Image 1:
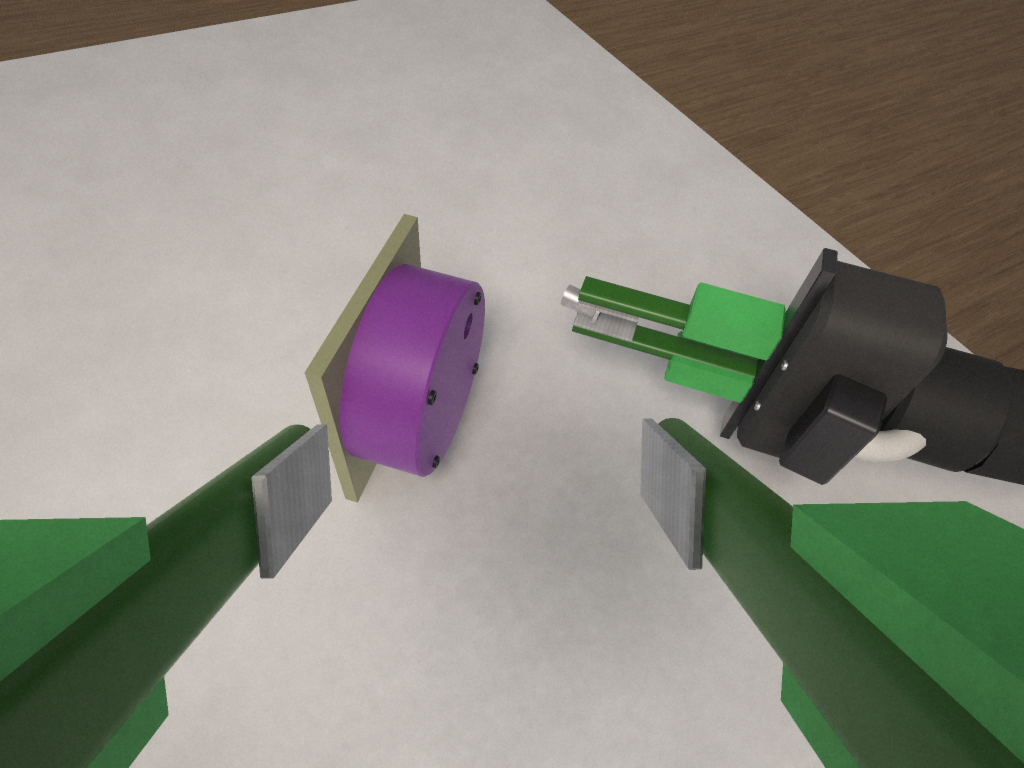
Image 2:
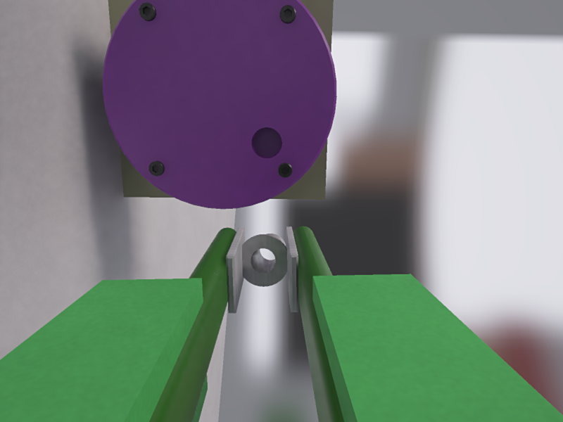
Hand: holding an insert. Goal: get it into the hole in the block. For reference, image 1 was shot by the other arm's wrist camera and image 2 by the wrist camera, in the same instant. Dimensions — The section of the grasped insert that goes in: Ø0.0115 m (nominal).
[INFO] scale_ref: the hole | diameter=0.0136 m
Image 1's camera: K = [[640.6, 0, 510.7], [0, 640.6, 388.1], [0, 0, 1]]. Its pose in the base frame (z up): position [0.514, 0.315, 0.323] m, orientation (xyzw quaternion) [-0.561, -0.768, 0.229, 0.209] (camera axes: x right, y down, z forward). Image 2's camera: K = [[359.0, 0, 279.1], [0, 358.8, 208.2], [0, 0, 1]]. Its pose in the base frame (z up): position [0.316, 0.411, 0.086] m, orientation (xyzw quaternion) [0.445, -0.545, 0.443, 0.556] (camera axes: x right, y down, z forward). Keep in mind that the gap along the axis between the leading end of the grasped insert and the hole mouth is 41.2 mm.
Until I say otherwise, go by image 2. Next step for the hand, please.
Tilt the insert's rear end 5° right and 9° down in the image, pivoting on its tip. Move the insert 2 mm left and 36 mm up in the image. Then slide it straight in.
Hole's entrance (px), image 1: (468, 326)
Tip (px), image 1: (565, 294)
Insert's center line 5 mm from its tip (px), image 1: (573, 298)
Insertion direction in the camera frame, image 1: [-0.96, -0.27, 0.12]
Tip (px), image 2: (270, 249)
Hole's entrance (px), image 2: (266, 143)
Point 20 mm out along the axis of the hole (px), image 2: (265, 144)
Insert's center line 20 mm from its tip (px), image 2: (263, 260)
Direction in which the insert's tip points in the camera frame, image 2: [0.08, -0.05, 1.00]
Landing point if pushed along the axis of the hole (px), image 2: (271, 220)
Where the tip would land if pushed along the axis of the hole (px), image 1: (489, 275)
